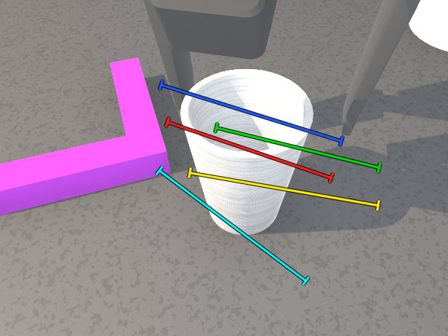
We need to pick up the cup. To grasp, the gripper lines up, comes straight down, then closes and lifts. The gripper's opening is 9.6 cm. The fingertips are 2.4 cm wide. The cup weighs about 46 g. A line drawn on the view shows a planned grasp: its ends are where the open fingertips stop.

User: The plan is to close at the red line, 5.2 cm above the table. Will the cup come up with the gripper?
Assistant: Yes.
